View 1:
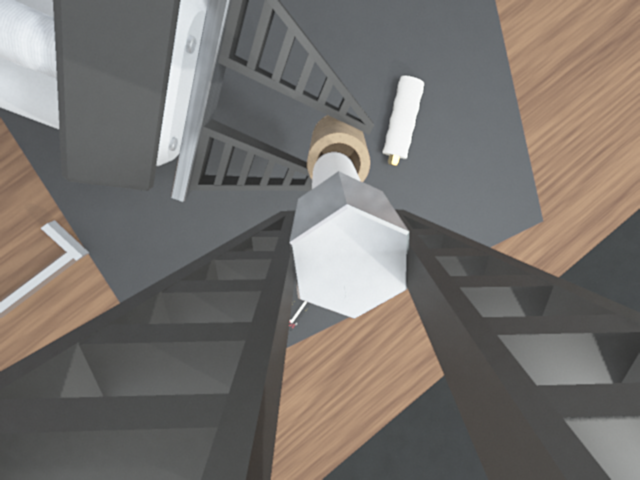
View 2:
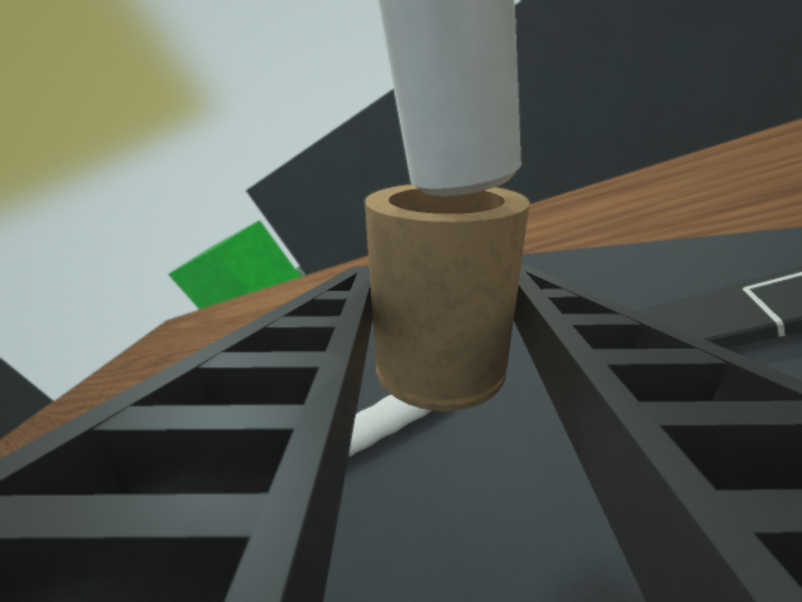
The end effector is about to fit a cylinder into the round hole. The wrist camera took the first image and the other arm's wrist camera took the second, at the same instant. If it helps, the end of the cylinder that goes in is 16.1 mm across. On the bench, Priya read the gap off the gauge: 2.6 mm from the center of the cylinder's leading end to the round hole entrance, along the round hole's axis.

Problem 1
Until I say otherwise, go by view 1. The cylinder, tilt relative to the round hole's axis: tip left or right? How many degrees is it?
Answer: Left, 3°
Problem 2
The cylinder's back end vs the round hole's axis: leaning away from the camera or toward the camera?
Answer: Toward
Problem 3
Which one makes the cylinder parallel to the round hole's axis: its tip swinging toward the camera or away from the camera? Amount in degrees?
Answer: Toward, 10°
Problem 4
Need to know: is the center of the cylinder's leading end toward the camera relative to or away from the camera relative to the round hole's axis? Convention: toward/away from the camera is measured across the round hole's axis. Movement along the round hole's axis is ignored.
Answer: Away
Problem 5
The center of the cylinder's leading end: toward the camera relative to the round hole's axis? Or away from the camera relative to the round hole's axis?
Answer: Away
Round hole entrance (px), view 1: [338, 164]
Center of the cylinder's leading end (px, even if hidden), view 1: [333, 172]
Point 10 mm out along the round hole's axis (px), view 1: [338, 175]
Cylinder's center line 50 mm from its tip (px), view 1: [342, 220]
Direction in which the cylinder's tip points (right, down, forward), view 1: [-0.03, -0.43, 0.90]
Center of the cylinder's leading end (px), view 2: [465, 182]
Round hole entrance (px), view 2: [445, 198]
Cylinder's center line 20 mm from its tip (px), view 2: [447, 20]
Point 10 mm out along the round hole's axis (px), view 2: [448, 128]
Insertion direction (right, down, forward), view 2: [0.01, 0.89, 0.46]
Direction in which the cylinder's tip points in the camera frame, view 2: [0.18, 0.85, 0.49]
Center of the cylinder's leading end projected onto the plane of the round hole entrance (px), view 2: [464, 199]
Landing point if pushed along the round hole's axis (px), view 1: [333, 170]
